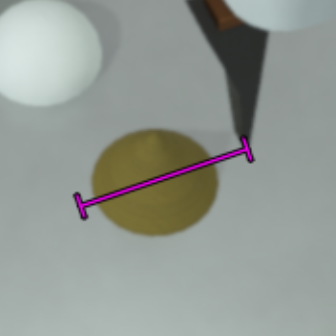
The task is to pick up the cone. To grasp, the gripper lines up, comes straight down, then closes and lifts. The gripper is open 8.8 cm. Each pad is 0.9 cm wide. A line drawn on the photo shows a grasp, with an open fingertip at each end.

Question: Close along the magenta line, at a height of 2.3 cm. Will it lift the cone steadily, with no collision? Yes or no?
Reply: No
